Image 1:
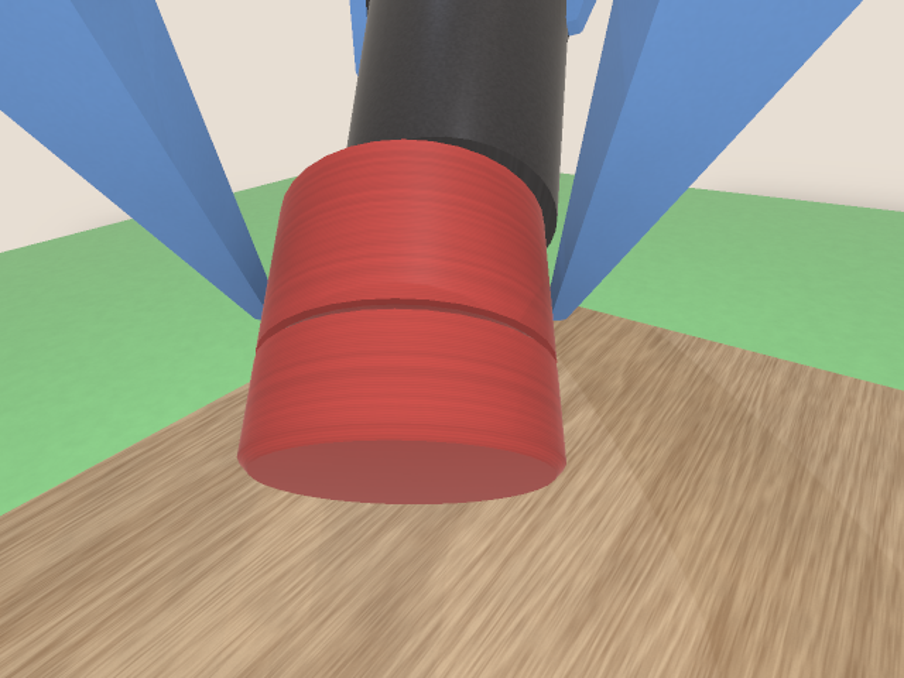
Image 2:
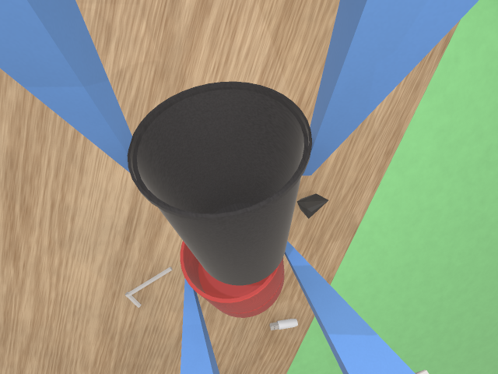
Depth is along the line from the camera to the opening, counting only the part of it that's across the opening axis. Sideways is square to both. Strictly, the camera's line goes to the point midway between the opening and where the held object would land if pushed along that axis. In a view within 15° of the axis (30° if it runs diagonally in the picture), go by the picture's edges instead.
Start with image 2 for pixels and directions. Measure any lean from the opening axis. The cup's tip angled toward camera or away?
toward

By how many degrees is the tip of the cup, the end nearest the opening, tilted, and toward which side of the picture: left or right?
5° to the left

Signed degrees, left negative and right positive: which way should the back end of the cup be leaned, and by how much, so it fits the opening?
-5°

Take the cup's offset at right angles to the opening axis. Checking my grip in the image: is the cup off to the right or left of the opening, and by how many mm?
Right, 7.9 mm

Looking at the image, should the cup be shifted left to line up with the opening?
Yes

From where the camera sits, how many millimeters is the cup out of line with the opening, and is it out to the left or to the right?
7.9 mm, to the right
